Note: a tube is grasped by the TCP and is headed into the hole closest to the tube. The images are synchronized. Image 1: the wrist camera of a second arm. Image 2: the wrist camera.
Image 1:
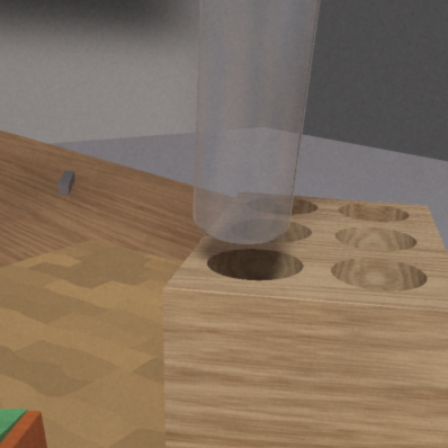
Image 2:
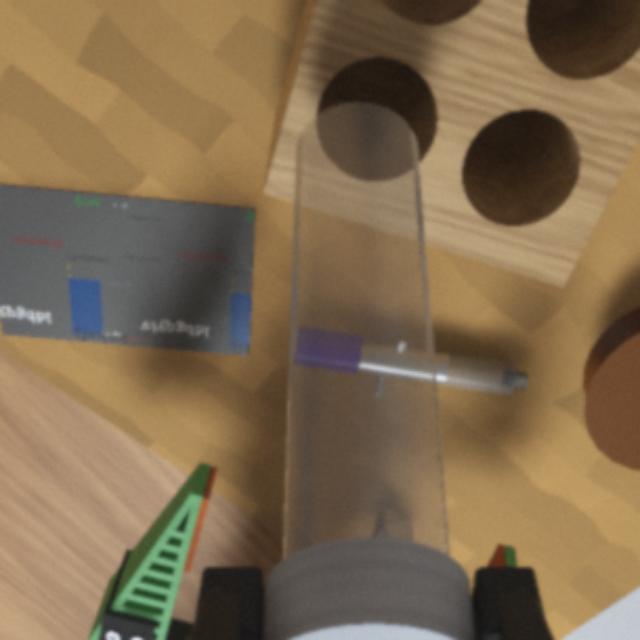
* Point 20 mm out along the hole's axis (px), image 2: (379, 150)
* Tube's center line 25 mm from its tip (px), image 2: (358, 227)
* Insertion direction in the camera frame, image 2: [0.00, -0.63, 0.78]
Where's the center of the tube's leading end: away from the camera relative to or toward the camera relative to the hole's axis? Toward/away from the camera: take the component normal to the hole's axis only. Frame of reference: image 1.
Toward
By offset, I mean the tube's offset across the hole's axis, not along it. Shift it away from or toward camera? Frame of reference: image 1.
Away
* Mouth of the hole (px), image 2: (376, 121)
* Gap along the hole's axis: 14.8 mm
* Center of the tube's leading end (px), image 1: (241, 219)
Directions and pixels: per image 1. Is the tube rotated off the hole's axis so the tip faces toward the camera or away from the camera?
Away
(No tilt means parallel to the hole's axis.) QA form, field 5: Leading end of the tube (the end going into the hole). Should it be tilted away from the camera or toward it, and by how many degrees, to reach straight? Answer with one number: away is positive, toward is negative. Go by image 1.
-17°
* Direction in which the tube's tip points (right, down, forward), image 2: [-0.01, -0.83, 0.56]
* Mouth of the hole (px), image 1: (255, 263)
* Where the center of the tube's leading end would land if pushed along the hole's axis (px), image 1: (240, 267)
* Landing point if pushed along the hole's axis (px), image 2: (356, 133)
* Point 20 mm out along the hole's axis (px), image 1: (257, 200)
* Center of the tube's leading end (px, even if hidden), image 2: (356, 154)
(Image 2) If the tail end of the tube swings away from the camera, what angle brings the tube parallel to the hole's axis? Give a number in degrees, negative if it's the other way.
-17
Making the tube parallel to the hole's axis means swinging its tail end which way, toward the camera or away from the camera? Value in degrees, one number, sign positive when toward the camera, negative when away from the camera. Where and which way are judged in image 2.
17
